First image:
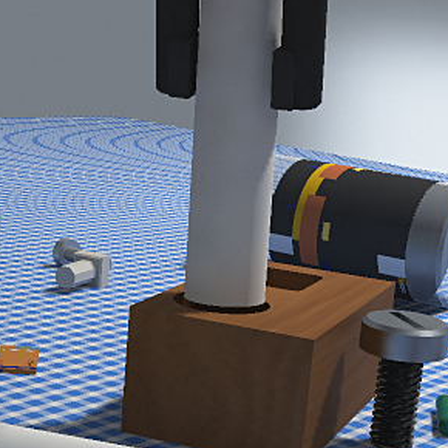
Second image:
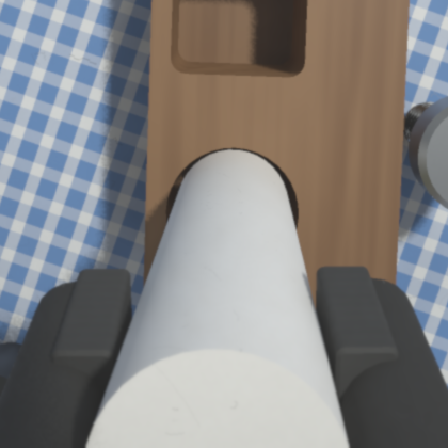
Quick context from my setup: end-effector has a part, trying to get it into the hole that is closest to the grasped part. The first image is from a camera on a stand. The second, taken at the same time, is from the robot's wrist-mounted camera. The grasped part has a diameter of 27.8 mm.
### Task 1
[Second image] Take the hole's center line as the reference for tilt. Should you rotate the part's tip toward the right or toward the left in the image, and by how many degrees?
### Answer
Toward the left, 2°

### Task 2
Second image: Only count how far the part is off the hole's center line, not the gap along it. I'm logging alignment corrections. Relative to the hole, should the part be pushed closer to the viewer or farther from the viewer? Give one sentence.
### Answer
It should be pushed farther from the viewer.
